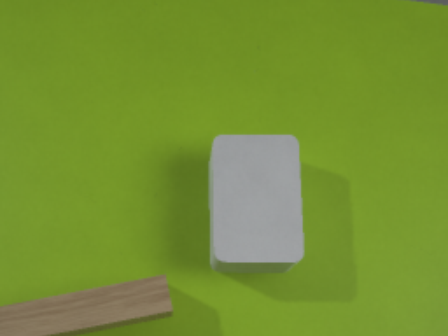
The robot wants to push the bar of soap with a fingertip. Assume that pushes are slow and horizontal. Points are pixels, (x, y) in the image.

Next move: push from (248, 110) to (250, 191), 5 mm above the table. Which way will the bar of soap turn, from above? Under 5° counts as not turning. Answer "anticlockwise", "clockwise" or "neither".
neither
